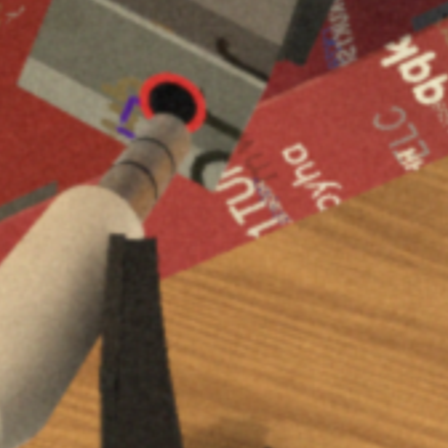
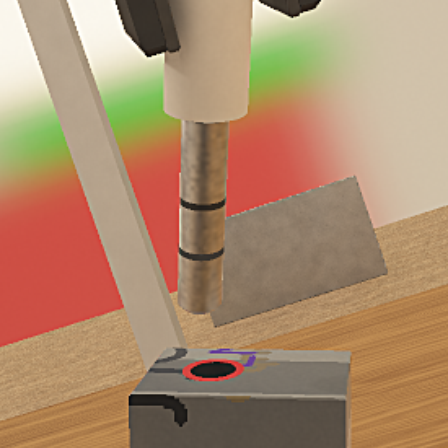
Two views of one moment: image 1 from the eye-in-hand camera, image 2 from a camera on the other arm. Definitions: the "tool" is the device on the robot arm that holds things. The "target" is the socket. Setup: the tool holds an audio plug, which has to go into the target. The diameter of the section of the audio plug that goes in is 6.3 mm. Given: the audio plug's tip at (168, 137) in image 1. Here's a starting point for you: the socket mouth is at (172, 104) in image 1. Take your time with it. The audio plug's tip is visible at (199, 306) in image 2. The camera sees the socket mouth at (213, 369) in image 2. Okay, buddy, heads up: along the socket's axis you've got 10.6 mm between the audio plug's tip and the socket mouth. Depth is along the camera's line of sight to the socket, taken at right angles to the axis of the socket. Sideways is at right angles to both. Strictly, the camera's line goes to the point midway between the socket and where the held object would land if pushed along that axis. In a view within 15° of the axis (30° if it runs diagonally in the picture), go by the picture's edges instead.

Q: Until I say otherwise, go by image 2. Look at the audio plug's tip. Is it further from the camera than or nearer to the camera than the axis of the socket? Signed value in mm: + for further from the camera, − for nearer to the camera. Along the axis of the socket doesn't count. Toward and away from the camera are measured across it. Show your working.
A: Image 2: leading end at (199, 306), socket at (213, 369)
Image 1: leading end at (168, 137), socket at (172, 104)
Let g be the gap along the axis, d the offset away from image 2's camera, and s the offset to the right in image 2
s ≈ -1.9 mm
In image 2 it looks 8.9 mm out along the axis: 0.94 g + 0.34 d = 8.9
In image 1 it looks 3.7 mm out along the axis: 0.61 g + 0.78 d + 0.16 s = 3.7
Solving: g = 10.6 mm, d = -3.2 mm
Final answer: -3.2

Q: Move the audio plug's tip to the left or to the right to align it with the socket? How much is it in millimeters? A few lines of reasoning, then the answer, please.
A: Leading end at (199, 306), socket at (213, 369)
Gap along the axis ≈ 10.6 mm
Pushed straight in, it lands at (200, 378)
Its miss has a component of 13.1 px to the left
Scale that way ≈ 6.87 px/mm
Offset = 13.1 / 6.87 = 1.9 mm
Final answer: Right, 1.9 mm

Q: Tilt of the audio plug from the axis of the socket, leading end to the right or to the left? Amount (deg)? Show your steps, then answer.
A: Leading end at (199, 306)
30 mm back along its center line: (205, 109)
If it were straight, that would be at (197, 99)
The difference has a component of 8.5 px to the right
At about 7.3 px/mm, that's 8.5 / 7.3 = 1.2 mm
Its back end leans asin(1.2 / 30) = 2° that way, so its leading end points to the left
Final answer: Left, 2 degrees

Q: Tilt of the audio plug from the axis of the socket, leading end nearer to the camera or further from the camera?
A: Further

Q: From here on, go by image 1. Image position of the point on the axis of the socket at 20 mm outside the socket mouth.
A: (127, 201)

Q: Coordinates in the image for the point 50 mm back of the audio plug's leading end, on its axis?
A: (24, 335)

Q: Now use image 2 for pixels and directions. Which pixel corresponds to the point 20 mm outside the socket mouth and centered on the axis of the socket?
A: (212, 237)

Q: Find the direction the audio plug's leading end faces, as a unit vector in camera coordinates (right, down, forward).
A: [-0.08, 0.95, 0.29]

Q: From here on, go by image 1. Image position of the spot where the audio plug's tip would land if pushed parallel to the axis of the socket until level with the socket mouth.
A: (189, 88)
